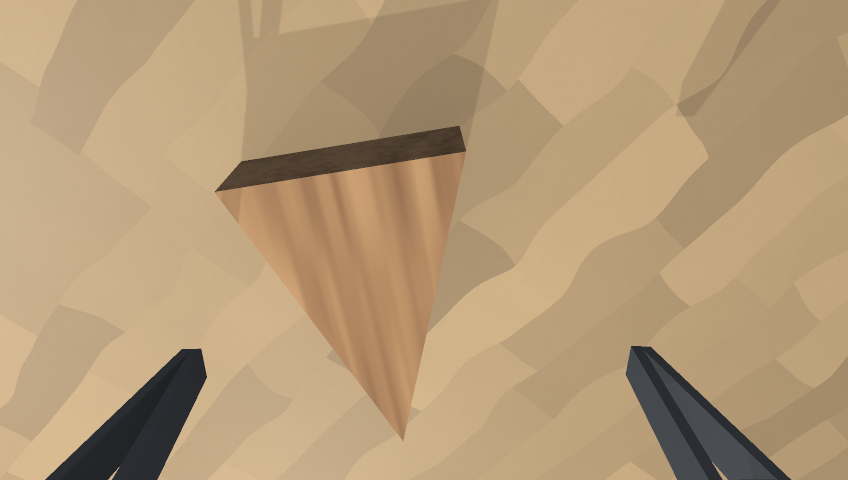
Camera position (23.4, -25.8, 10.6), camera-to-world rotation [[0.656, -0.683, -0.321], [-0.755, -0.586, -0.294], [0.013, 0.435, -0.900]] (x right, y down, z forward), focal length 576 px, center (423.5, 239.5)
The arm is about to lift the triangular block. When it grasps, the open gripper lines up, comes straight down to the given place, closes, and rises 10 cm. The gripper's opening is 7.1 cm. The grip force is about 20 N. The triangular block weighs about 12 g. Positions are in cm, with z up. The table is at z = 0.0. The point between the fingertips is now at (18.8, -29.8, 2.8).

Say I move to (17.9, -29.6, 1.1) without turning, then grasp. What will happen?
It's held firmly, and lifts cleanly.
